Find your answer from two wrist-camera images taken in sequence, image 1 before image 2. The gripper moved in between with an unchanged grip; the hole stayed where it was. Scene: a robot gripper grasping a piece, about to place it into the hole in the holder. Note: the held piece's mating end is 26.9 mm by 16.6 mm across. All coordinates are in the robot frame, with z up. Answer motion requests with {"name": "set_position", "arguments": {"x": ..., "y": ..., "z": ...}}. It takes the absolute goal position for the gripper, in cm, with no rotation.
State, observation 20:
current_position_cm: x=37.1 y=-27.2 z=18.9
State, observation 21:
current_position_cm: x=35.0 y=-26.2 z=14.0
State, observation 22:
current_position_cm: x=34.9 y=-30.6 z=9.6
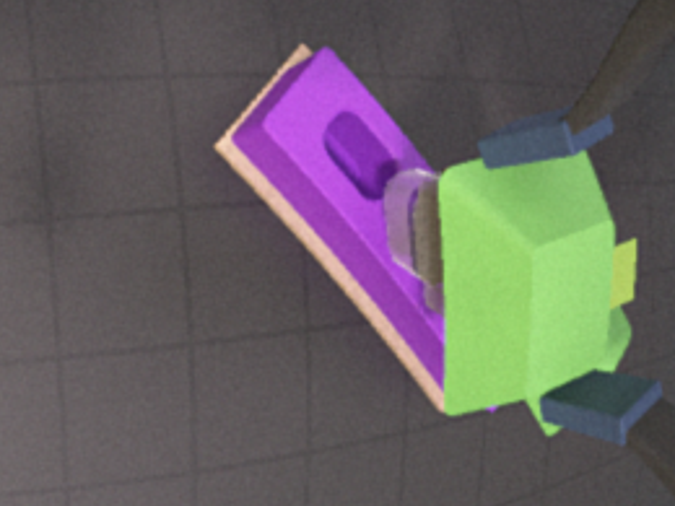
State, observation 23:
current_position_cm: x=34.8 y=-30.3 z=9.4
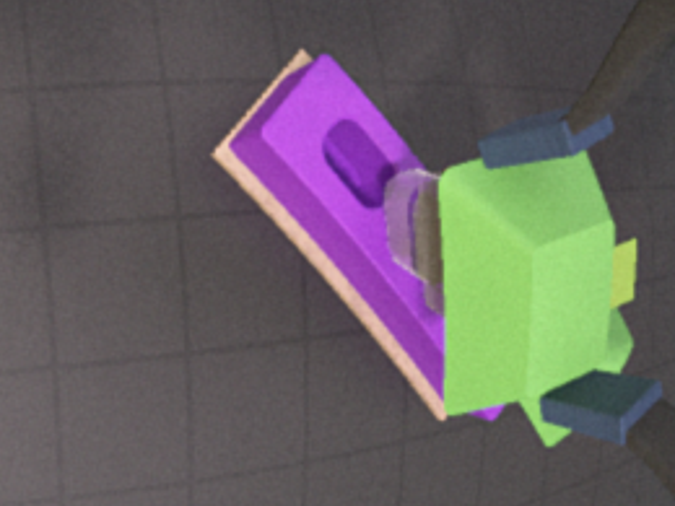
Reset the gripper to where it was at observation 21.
{"name": "set_position", "arguments": {"x": 35.0, "y": -26.2, "z": 14.0}}
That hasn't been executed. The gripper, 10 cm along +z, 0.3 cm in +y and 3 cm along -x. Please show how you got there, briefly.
Now at x=34.8 y=-30.3 z=9.4
Move by x=-3.0 y=0.3 z=10.0
x: 34.8 - 3.0 = 31.8
y: -30.3 + 0.3 = -30.0
z: 9.4 + 10.0 = 19.4
So: {"name": "set_position", "arguments": {"x": 31.8, "y": -30.0, "z": 19.4}}
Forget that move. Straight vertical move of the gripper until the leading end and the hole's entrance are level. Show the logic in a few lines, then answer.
Now at x=34.8 y=-30.3 z=9.4
Move by x=0.0 y=0.0 z=-0.9
x: 34.8 + 0.0 = 34.8
y: -30.3 + 0.0 = -30.3
z: 9.4 - 0.9 = 8.5
So: {"name": "set_position", "arguments": {"x": 34.8, "y": -30.3, "z": 8.5}}
